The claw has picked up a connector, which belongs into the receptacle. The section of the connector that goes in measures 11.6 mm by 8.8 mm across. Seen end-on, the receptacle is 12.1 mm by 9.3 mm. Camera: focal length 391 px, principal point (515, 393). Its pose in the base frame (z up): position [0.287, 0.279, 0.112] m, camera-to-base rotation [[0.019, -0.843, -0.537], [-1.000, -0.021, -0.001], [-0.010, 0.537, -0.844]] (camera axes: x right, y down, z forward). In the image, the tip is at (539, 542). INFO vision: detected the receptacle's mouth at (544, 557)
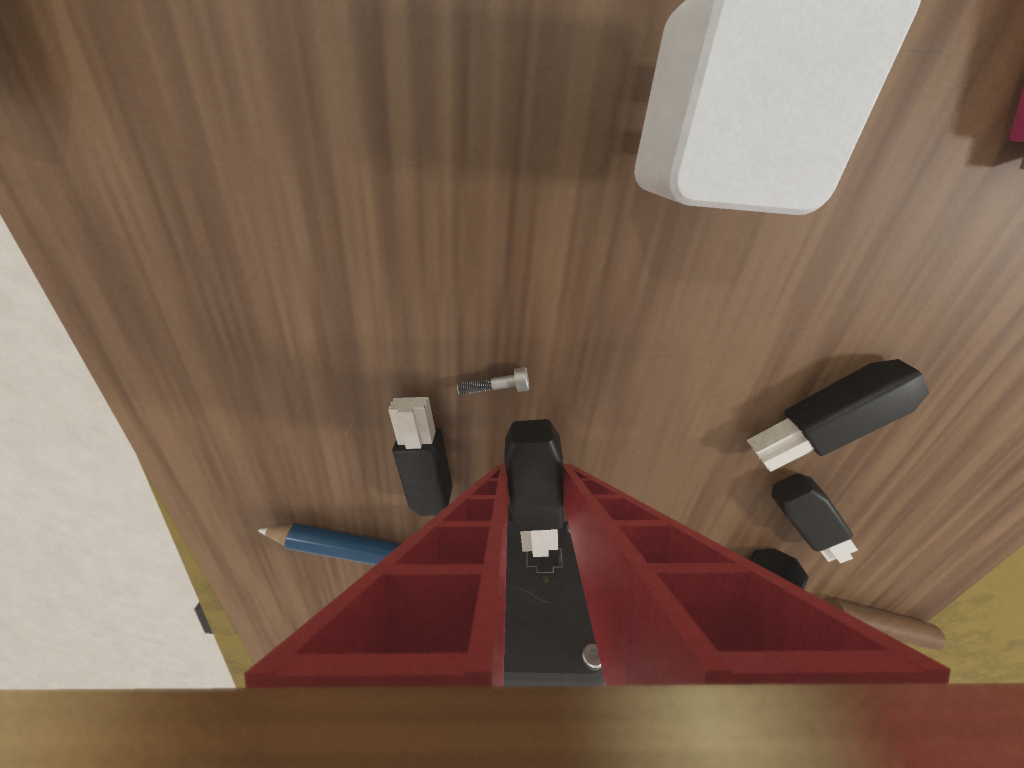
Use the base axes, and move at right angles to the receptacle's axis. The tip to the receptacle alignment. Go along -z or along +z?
-z
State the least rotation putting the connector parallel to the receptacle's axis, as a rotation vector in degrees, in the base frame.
[0, 3, -6]
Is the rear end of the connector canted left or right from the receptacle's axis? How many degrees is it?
Left, 5 deg
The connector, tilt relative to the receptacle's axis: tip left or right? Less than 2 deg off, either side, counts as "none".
Right
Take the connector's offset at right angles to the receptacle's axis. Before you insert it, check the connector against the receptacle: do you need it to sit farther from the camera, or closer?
Farther
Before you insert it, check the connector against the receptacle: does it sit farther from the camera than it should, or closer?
Closer
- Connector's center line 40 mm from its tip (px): (533, 455)
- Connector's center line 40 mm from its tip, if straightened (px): (547, 450)
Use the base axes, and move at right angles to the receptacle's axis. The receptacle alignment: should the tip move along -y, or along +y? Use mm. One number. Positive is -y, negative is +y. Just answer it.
2.4
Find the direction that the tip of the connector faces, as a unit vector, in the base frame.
[-0.99, -0.10, -0.04]
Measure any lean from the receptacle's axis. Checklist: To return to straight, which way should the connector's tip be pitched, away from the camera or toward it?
The tip should be pitched 3° toward the camera.
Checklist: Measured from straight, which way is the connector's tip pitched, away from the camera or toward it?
The tip is pitched 3° away from the camera.
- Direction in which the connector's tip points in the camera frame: [0.08, 0.82, 0.57]
